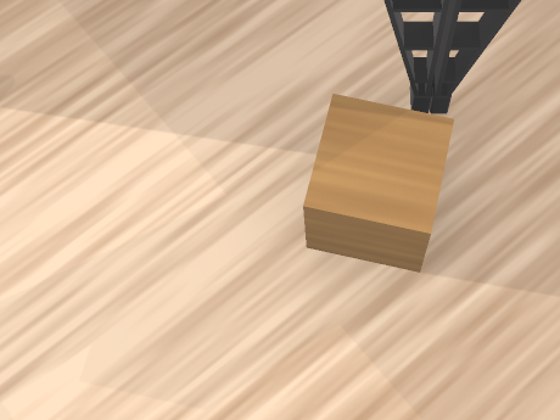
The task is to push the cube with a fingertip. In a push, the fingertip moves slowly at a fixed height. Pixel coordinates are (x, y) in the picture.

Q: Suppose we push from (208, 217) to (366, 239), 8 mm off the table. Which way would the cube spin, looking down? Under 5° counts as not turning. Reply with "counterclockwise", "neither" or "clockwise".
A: counterclockwise

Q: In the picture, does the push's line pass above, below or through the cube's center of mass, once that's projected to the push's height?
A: Below it

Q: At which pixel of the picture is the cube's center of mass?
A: (377, 185)
